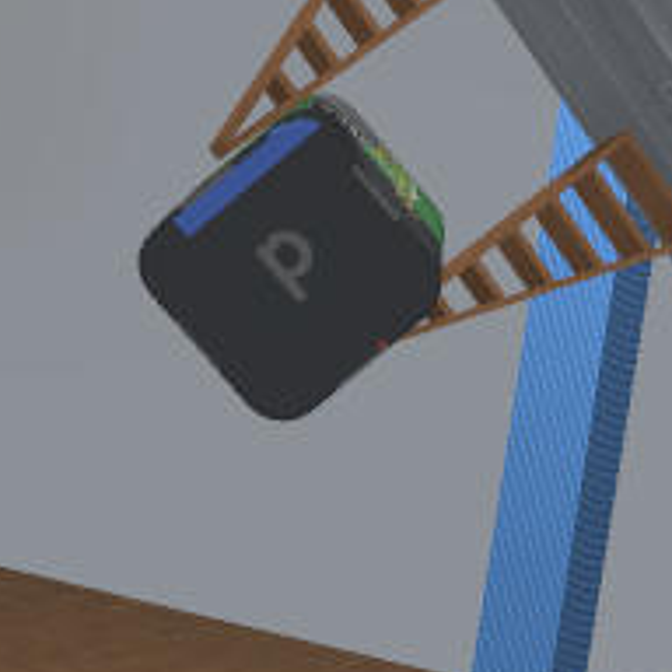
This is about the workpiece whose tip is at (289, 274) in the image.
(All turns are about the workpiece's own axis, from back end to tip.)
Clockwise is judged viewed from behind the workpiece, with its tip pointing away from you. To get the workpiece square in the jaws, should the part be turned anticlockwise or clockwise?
anticlockwise

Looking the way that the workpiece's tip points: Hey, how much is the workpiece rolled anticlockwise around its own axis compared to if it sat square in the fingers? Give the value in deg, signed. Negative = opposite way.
-5

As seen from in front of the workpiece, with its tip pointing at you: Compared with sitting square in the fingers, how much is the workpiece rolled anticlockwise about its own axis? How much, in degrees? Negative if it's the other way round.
5

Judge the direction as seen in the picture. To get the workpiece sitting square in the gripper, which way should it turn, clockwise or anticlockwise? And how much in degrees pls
5 deg clockwise
